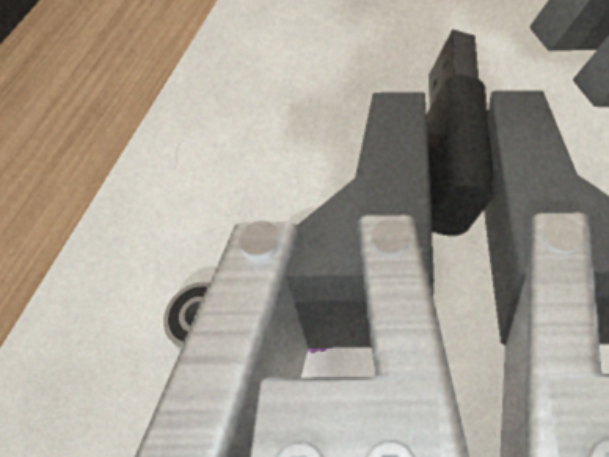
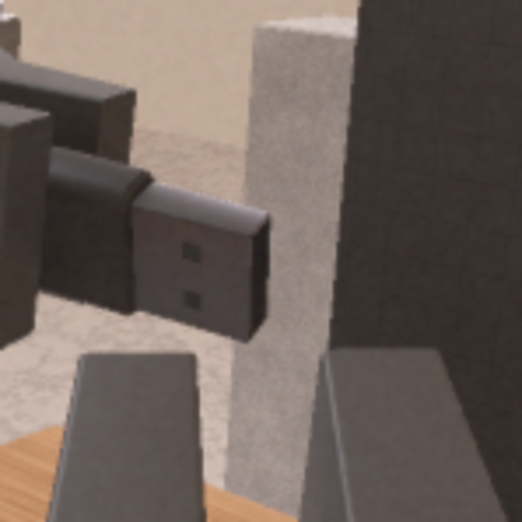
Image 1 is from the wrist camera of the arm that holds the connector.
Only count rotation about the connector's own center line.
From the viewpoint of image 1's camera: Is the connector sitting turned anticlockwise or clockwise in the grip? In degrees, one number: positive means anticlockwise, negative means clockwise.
-19
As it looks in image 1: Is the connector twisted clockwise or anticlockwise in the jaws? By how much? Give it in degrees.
19 deg clockwise
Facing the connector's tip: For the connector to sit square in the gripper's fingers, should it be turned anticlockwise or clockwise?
clockwise
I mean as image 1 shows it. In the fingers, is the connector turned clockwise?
yes
